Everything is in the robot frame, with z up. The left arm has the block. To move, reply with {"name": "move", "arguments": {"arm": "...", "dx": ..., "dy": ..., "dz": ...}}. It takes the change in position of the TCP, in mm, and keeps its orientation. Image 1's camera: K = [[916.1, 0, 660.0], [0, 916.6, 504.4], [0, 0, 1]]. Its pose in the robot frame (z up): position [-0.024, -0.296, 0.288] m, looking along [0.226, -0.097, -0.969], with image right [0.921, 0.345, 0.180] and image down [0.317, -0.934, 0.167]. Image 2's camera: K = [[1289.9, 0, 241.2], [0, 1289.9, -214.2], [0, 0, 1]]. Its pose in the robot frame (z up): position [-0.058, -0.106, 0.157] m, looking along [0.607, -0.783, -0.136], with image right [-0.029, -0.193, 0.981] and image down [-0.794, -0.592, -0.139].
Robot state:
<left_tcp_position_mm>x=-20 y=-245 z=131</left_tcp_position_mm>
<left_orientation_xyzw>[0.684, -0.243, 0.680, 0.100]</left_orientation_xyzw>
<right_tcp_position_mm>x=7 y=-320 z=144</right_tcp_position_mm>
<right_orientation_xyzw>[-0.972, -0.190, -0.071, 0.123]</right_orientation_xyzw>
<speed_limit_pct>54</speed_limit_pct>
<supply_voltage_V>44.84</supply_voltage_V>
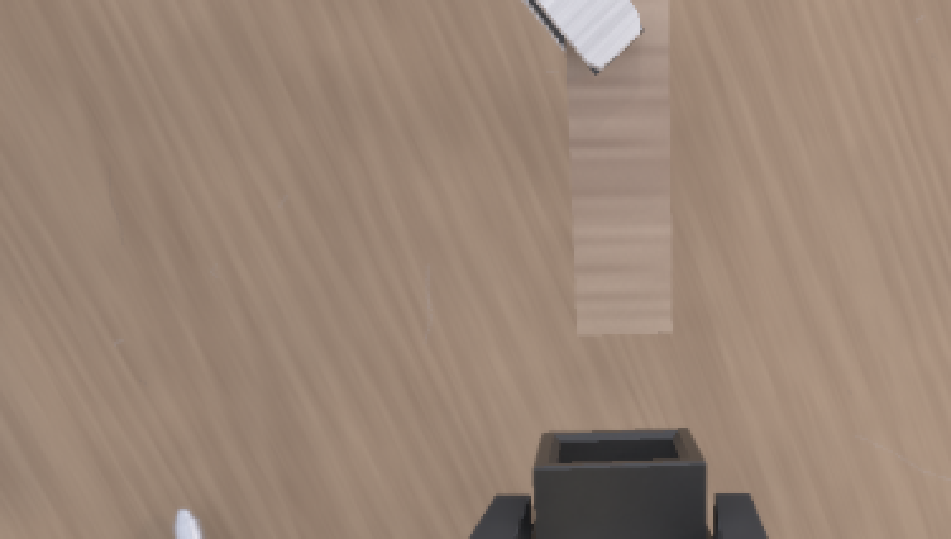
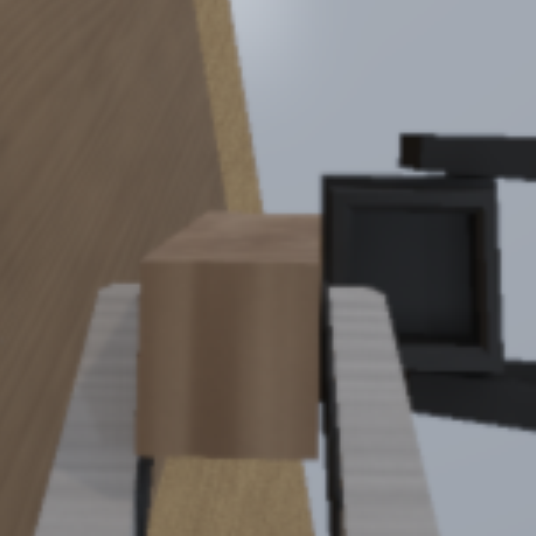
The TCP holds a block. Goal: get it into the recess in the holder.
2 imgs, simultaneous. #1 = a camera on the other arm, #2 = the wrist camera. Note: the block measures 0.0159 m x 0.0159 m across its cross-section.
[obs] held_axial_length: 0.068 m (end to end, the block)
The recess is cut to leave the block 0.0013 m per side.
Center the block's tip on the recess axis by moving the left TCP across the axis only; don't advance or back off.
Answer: {"name": "move", "arguments": {"arm": "left", "dx": -3, "dy": -4, "dz": 21}}
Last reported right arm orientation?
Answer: [-0.972, -0.190, -0.071, 0.123]
